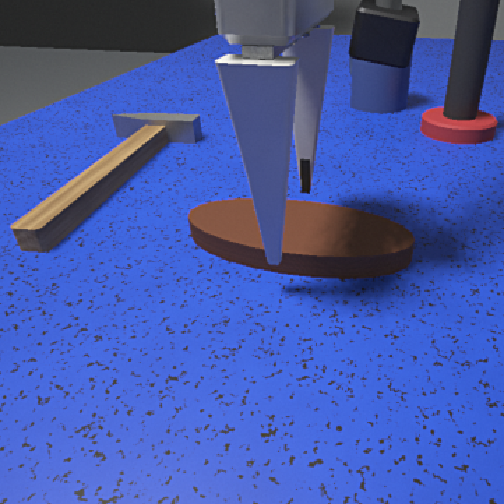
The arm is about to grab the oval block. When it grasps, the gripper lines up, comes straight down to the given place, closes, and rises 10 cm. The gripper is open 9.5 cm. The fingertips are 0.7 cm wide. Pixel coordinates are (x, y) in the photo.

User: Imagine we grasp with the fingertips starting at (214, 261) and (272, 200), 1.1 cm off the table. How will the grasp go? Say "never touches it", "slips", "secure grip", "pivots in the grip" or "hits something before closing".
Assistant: secure grip
